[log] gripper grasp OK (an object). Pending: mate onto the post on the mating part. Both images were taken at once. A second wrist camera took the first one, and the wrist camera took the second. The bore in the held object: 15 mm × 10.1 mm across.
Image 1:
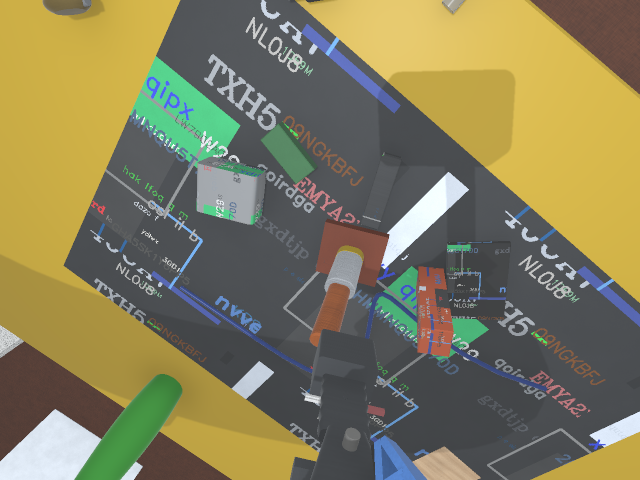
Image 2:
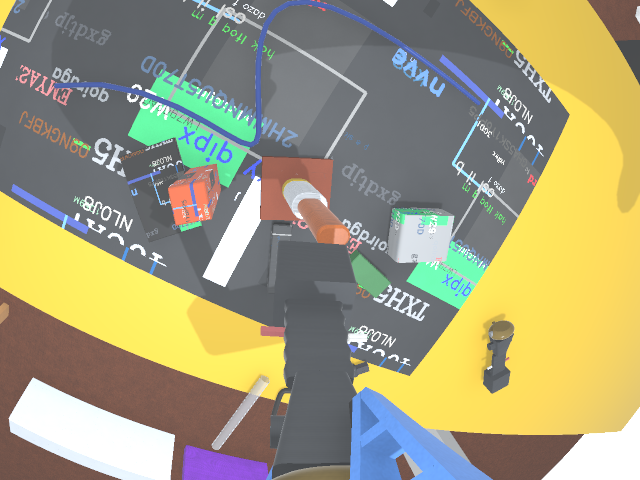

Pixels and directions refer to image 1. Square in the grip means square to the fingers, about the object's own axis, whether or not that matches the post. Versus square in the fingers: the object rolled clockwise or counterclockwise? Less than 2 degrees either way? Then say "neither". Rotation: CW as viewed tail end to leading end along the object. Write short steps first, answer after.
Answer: Across its leading end, its midline runs from (317, 346) to (369, 358)
Square in the fingers, that would run from (323, 336) to (362, 369)
So it's rolled about 30° counterclockwise
=> Counterclockwise
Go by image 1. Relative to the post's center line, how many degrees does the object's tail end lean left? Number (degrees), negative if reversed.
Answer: -7
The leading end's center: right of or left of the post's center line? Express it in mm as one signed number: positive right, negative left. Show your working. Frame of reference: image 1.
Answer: Leading end at (343, 352), post at (322, 342)
Gap along the axis ≈ 11.6 mm
Pushed straight on, it lands at (346, 337)
Its miss has a component of 22.3 px right
Scale that way ≈ 1.91 px/mm
Offset = 22.3 / 1.91 = 11.7 mm
=> 11.7
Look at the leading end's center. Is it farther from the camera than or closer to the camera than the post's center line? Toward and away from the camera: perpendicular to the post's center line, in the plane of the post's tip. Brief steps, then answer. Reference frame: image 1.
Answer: Image 1: leading end at (343, 352), post at (322, 342)
Image 2: leading end at (310, 265), post at (334, 237)
Let g be the gap along the axis, d the offset away from image 1's camera, and s the offset to the right in image 1
s ≈ 11.7 mm
In image 1 it looks 1.3 mm out along the axis: 0.66 g + 0.75 d - 0.03 s = 1.3
In image 2 it looks 3.0 mm out along the axis: 0.4 g - 0.68 d - 0.61 s = 3.0
Solving: g = 11.7 mm, d = -8.1 mm
=> Closer
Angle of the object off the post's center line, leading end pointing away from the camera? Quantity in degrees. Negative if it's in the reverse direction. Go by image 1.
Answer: 11
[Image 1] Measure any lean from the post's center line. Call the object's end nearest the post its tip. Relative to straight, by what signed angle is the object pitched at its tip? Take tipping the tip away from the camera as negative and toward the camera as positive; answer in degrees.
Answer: -11°
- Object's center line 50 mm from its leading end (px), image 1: (343, 428)
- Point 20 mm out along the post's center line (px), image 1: (313, 369)
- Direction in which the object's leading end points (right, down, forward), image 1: [0.06, -0.26, 0.96]
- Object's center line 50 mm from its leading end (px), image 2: (318, 368)
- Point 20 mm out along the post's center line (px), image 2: (347, 254)
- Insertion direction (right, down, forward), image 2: [-0.21, -0.32, 0.92]
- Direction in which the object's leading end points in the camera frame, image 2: [-0.07, -0.50, 0.86]
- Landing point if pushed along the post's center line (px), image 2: (304, 254)
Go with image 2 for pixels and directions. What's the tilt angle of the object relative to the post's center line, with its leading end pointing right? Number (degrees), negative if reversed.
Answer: 8
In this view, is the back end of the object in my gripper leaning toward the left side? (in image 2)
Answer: Yes
